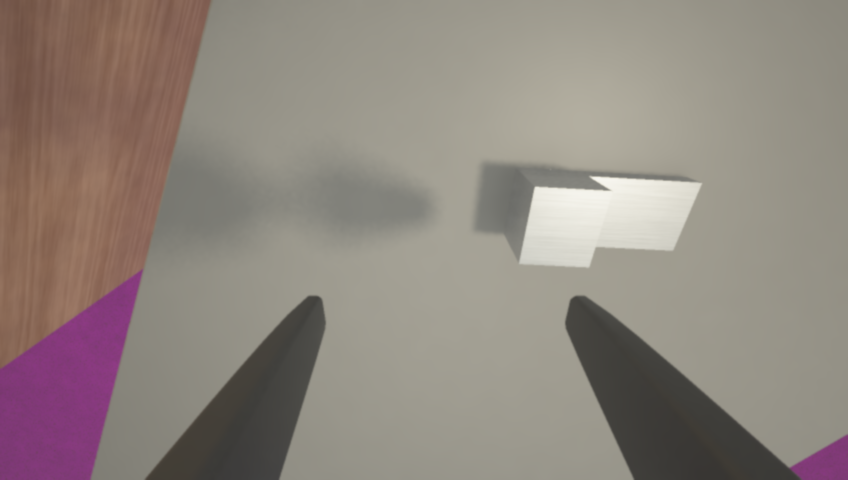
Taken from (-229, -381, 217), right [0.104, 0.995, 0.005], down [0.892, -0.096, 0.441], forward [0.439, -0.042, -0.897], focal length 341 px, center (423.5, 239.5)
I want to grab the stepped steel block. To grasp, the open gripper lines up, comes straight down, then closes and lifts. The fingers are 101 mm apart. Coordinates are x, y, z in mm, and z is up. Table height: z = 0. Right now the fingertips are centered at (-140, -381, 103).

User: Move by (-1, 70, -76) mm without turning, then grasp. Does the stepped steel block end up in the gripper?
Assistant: Yes

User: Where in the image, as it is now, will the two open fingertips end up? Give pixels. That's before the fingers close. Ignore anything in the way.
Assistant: (470, 220) and (636, 220)

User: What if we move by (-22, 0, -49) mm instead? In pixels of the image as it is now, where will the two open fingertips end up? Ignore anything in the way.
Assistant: (339, 217) and (534, 217)

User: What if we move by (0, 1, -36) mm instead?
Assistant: (343, 266) and (542, 266)

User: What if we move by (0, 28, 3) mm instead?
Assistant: (391, 310) and (641, 309)
